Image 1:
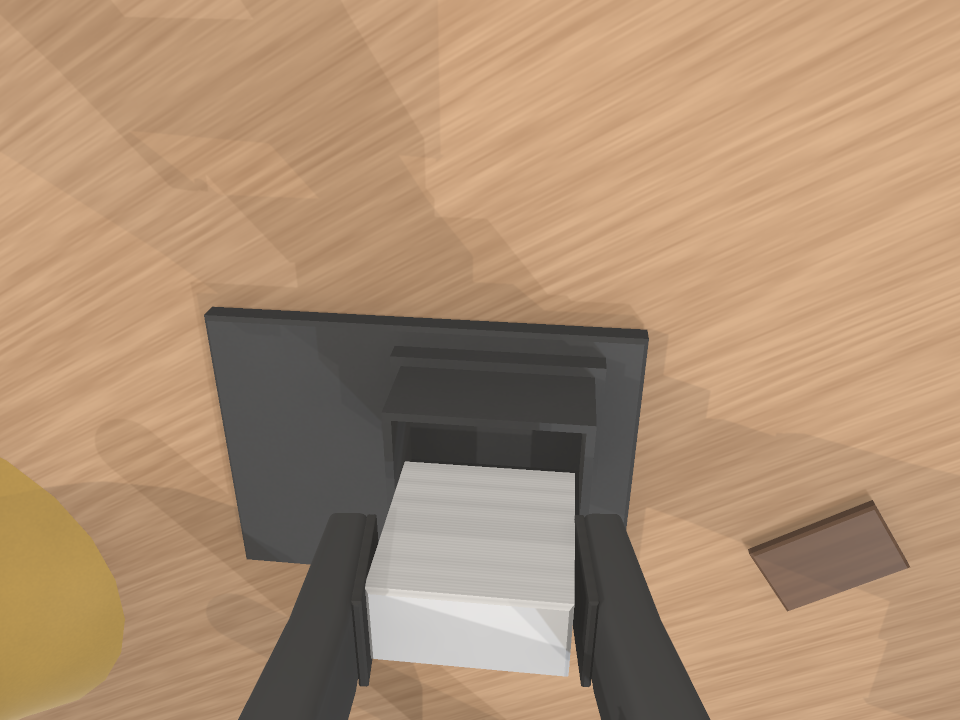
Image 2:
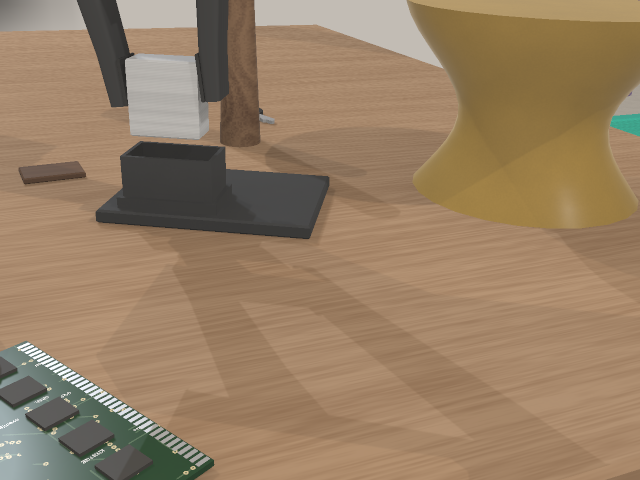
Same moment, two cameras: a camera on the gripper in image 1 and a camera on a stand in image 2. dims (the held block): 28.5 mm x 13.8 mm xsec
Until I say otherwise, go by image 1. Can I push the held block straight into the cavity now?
Yes. It's lined up and straight, so slide it straight in.

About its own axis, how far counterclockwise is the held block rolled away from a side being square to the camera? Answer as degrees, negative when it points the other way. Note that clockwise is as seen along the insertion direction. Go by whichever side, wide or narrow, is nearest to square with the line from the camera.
6
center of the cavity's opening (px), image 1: (487, 472)
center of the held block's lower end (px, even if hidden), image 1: (489, 497)
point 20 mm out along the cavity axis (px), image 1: (474, 548)
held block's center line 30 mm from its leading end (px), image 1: (467, 632)
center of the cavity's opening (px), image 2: (174, 151)
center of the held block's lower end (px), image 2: (170, 133)
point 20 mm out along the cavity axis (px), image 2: (171, 103)
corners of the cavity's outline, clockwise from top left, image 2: (125, 155), (142, 142), (220, 147), (208, 161)
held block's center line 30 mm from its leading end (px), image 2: (166, 59)
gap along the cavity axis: 7 mm
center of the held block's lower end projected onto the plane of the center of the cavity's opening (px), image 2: (171, 151)
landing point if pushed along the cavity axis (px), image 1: (493, 472)

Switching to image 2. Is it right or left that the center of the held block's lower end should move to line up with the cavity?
right
